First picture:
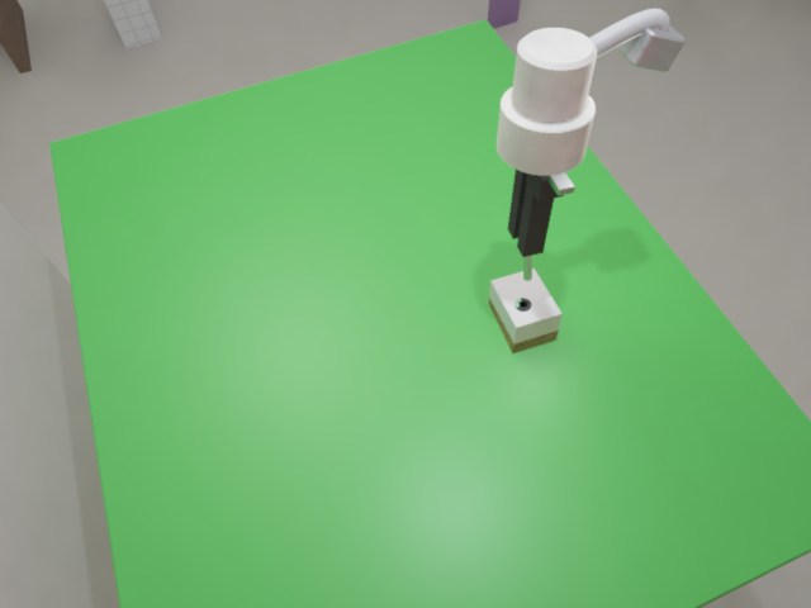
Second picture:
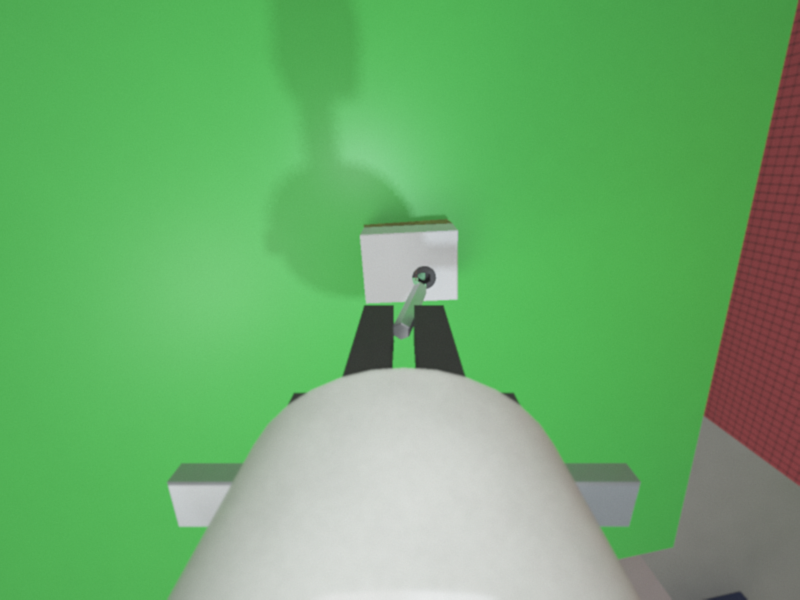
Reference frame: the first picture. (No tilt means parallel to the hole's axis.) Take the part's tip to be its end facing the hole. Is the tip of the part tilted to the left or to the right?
The tip is tilted to the right.
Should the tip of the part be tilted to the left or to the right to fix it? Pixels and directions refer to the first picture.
The tip should be tilted to the left.
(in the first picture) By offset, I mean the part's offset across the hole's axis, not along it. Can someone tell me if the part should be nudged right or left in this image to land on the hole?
It should be nudged left.
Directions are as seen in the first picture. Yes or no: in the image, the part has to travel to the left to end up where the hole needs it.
Yes
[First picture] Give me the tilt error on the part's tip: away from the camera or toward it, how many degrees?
Toward the camera, 10°
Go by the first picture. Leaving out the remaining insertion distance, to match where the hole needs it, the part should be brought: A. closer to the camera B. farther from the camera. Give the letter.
A
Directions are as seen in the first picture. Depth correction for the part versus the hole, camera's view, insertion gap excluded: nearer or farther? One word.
nearer
